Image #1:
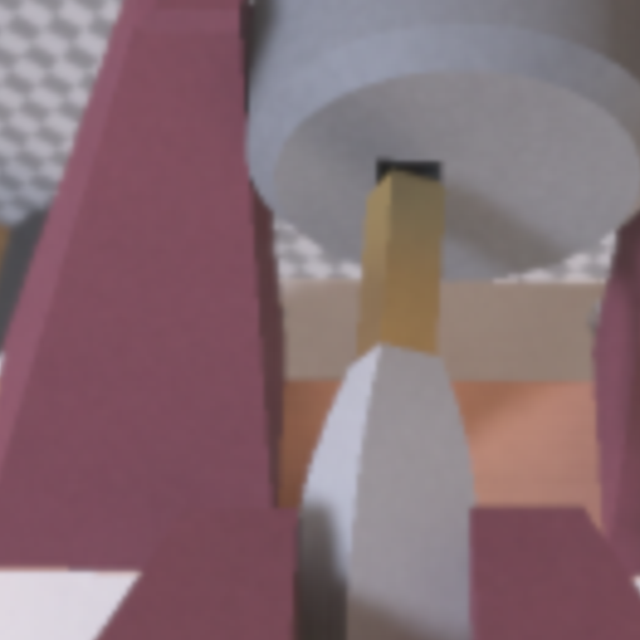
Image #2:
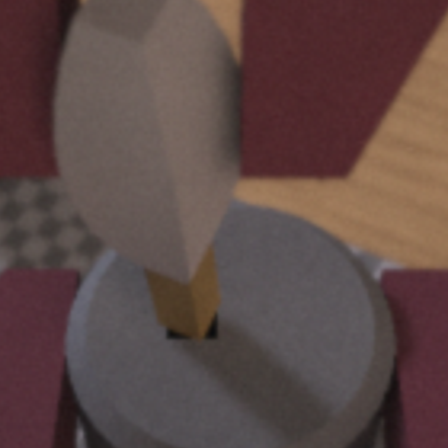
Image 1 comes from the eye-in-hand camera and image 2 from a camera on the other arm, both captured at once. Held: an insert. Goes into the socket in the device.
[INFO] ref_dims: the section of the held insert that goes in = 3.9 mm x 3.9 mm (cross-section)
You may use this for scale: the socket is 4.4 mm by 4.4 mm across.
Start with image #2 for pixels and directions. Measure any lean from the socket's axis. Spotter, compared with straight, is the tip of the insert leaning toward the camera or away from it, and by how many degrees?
Away from the camera, 7°

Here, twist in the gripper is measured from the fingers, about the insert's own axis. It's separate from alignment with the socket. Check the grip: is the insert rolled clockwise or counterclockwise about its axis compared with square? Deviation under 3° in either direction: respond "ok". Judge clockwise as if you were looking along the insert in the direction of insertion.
clockwise

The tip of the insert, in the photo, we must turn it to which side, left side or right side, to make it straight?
left

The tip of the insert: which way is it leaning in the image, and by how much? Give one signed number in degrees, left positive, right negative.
-3°

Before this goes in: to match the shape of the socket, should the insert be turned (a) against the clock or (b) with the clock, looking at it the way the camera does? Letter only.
a

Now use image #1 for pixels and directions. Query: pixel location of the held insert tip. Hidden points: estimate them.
(406, 185)

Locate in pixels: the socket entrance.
(408, 179)

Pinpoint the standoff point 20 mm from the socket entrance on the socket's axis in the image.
(407, 452)

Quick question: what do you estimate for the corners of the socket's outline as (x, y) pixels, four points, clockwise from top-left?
(375, 159), (442, 160), (441, 198), (376, 198)

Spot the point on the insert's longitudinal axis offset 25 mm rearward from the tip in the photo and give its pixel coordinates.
(382, 549)

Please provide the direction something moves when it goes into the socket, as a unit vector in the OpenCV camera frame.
[0.01, -0.92, 0.39]

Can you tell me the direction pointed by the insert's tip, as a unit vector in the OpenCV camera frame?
[0.06, -0.96, 0.26]

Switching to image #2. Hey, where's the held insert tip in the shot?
(190, 316)

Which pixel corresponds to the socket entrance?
(192, 317)

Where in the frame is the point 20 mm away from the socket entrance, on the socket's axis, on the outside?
(184, 170)

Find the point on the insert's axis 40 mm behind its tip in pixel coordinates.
(131, 19)

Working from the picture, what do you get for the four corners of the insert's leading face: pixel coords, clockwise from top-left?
(181, 293), (216, 307), (199, 340), (164, 325)

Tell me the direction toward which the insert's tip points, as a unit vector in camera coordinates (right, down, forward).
[0.05, 0.43, 0.90]

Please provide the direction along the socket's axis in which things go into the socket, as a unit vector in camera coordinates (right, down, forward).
[0.00, 0.54, 0.84]

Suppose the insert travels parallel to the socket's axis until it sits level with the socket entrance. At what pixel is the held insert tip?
(190, 318)

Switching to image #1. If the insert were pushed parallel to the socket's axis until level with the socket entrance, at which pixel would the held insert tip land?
(406, 180)

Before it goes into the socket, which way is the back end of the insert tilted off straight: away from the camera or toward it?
The back end is tilted 7° away from the camera.

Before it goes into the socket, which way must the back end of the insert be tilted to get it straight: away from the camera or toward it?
The back end must be tilted 7° toward the camera.
